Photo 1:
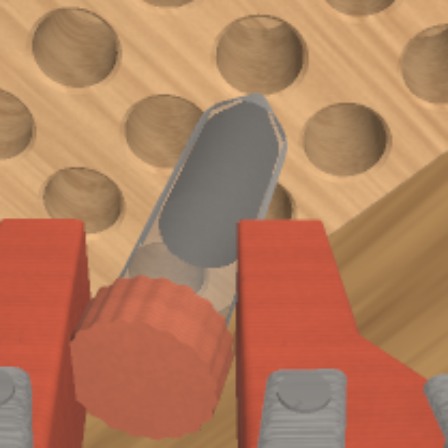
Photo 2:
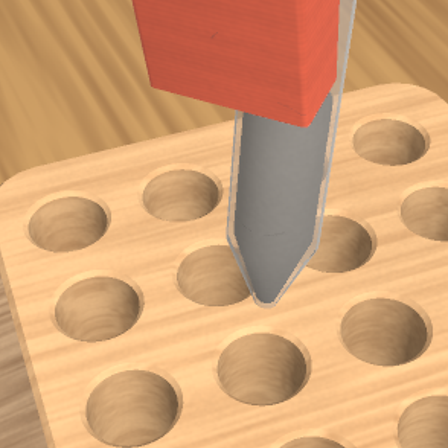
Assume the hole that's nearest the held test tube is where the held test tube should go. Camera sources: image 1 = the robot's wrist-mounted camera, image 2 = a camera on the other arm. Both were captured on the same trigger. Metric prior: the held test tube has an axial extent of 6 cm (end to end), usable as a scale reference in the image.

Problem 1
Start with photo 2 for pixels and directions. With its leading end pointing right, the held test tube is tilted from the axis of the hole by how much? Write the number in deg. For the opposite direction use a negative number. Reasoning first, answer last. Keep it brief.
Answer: Leading end at (265, 301)
20 mm back along its center line: (278, 185)
If it were straight, that would be at (265, 200)
The difference has a component of 12.9 px right
At about 7.67 px/mm, that's 12.9 / 7.67 = 1.7 mm
Its tail end leans asin(1.7 / 20) = 5° that way, so its leading end points left
Answer: -5

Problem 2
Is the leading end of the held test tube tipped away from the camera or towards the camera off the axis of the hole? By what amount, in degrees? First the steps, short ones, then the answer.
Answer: If it were straight, the held test tube would be seen about 41° from end-on
It's seen about 50° from end-on
Its tail end leans 50 - 41 = 9° away from the camera, so its leading end points towards the camera
Answer: Towards, 9°
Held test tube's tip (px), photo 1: (256, 102)
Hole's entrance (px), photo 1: (259, 59)
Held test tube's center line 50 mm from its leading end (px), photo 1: (165, 320)
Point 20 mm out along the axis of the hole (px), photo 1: (258, 122)
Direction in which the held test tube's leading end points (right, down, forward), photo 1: [0.23, -0.47, 0.86]
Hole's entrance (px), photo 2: (261, 364)
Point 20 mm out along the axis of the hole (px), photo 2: (261, 278)
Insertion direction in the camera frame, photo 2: [0.00, 0.65, 0.76]
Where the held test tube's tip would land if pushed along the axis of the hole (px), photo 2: (265, 364)
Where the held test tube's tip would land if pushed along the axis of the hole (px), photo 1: (258, 56)

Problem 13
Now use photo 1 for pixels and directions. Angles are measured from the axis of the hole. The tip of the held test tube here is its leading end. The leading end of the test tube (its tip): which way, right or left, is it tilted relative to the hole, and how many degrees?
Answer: Right, 10°

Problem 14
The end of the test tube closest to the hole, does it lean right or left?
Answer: It leans right.
